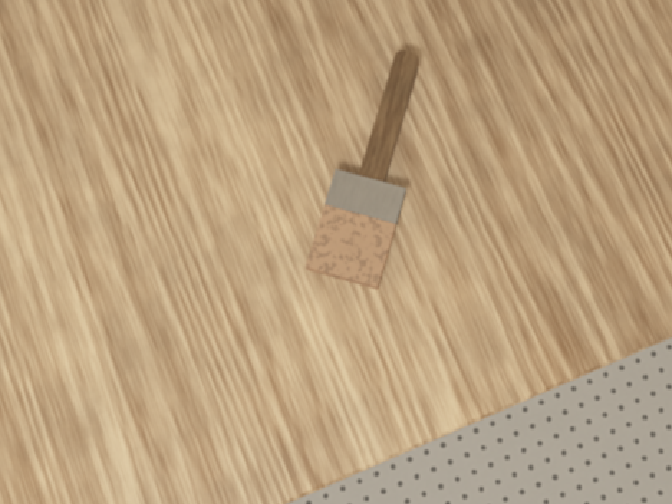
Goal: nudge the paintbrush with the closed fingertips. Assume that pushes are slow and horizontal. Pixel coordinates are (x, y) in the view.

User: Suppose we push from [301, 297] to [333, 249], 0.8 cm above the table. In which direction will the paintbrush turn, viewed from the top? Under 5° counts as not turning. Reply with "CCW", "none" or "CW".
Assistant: none

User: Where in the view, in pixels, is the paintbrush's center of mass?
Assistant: [369, 187]

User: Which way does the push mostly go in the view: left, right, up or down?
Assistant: up
